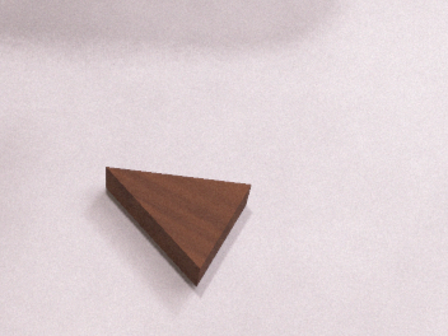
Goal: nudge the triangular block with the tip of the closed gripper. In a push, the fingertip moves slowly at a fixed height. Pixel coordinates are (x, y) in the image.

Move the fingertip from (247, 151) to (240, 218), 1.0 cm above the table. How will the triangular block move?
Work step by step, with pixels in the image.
In the image, it goes mostly down.
The center of mass is at (183, 215).
The push's line passes right of the center of mass.
Pushing down, right of the center of mass, turns it clockwise.
Answer: It slides, and turns clockwise by about 25° (seen from above).
